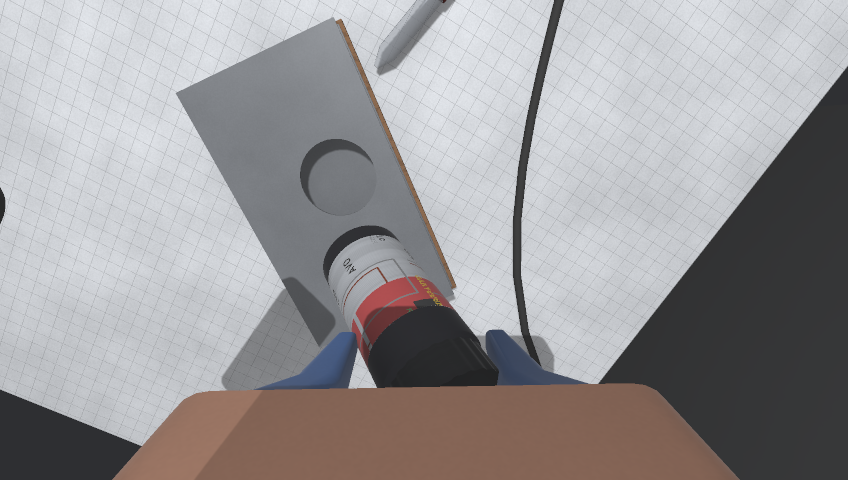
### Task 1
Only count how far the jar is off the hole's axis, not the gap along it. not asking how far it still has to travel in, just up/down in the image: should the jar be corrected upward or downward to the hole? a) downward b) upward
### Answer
b
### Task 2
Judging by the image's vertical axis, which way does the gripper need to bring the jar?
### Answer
Up
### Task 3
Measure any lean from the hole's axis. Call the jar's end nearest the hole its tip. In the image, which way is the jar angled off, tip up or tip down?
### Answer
Tip up
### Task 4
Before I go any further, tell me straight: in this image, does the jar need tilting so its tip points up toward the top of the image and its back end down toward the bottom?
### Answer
No
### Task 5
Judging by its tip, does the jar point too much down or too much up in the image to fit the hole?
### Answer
up
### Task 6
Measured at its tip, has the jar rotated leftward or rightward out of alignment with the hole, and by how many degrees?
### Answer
Leftward, 26°
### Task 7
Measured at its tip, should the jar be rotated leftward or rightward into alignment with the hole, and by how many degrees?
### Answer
Rightward, 26°
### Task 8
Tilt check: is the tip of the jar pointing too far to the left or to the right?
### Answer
left
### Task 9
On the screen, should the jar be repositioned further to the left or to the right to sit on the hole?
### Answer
It should be repositioned further to the left.
